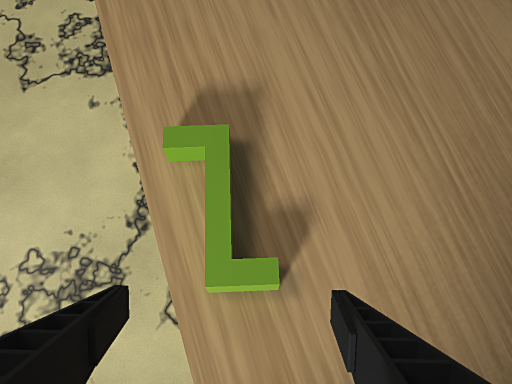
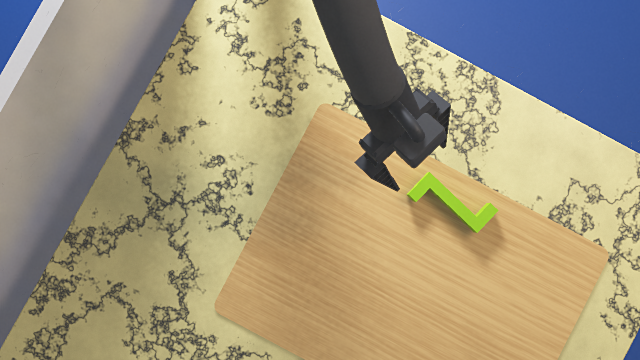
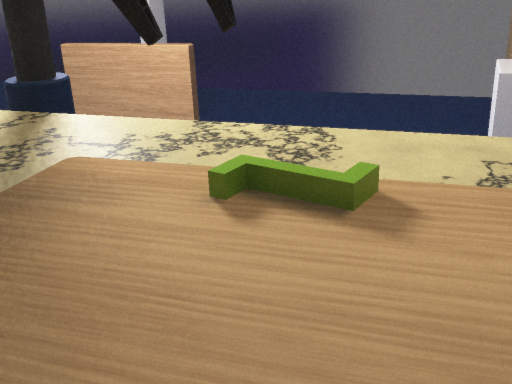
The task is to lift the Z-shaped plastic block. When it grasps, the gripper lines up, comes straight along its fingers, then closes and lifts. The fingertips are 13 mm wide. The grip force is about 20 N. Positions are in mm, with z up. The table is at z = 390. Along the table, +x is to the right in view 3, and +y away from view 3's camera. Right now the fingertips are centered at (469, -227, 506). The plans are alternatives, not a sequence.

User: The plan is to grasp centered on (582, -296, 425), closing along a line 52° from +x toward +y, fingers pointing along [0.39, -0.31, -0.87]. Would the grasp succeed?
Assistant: No.

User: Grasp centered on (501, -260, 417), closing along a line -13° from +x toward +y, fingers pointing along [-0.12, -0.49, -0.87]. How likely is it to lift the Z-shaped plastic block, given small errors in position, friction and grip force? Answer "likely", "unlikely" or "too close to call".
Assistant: unlikely

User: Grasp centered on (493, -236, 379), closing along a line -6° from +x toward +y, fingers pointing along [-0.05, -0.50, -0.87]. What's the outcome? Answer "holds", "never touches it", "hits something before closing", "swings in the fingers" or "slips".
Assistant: hits something before closing

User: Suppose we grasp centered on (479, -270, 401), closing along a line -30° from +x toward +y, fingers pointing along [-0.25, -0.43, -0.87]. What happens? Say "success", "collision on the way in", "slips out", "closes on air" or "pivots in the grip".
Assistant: success

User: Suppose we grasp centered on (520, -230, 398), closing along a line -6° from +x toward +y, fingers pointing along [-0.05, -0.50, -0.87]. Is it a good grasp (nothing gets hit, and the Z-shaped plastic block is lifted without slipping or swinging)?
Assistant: No

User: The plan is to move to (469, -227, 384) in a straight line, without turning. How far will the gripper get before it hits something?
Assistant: About 113 mm

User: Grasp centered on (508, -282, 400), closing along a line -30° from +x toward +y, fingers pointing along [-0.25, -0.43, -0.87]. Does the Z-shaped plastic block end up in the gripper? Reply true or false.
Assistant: false

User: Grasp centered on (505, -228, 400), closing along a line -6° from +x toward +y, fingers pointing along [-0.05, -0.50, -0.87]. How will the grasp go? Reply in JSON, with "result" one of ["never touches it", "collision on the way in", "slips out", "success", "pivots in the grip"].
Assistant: {"result": "slips out"}

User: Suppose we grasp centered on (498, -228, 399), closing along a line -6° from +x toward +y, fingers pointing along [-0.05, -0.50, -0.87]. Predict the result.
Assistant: It slips out as the fingers close.

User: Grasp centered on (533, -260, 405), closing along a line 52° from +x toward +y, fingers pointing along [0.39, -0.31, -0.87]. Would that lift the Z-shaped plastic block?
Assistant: Yes

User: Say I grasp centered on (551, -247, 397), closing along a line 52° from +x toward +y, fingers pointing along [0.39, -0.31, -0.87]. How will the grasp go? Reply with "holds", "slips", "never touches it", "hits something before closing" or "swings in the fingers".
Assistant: holds
